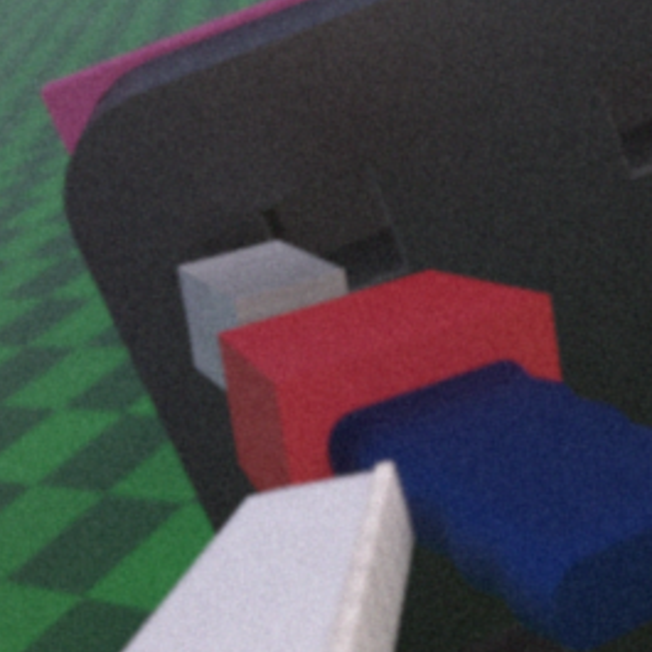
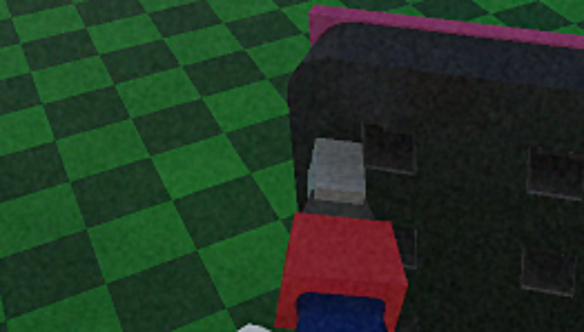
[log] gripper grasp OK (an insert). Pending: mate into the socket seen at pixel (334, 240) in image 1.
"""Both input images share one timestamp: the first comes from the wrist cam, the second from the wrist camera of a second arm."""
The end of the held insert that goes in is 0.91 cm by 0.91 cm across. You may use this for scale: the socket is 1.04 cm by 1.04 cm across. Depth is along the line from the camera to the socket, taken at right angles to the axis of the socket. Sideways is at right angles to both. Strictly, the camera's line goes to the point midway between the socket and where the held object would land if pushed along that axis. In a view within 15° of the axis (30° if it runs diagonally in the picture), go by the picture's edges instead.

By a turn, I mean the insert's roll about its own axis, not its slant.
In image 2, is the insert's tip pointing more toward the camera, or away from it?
Away

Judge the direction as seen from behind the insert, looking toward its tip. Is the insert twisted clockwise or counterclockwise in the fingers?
Clockwise

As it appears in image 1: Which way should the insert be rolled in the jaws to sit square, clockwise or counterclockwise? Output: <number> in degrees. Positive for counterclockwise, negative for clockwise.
5.5

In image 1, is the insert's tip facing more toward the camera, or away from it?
Away

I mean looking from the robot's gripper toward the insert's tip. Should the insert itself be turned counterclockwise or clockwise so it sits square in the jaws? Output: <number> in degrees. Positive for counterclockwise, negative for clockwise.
5.5
